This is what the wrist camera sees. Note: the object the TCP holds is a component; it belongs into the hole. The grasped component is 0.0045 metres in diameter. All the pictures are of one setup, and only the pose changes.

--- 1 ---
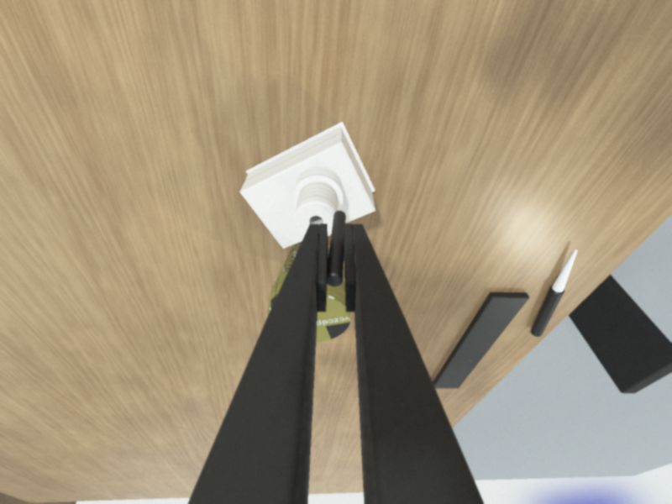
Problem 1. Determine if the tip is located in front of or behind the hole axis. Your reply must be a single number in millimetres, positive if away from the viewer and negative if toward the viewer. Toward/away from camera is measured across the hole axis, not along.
-3.2
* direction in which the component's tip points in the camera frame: [0.05, -0.57, 0.82]

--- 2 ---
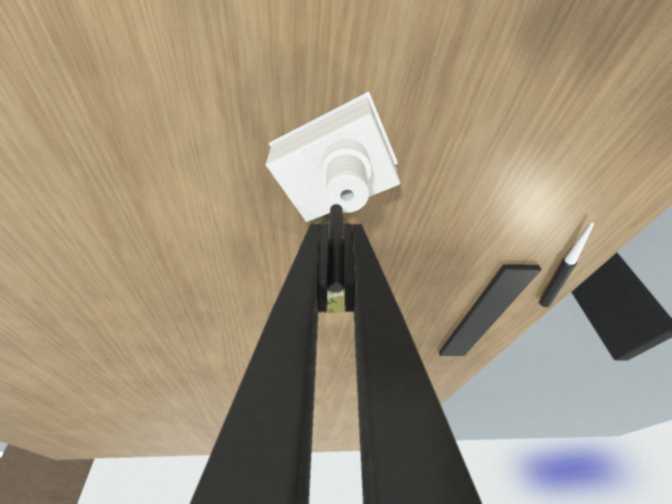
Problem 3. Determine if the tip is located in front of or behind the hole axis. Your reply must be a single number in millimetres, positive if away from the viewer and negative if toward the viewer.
0.7
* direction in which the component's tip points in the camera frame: [0.00, -0.69, 0.72]
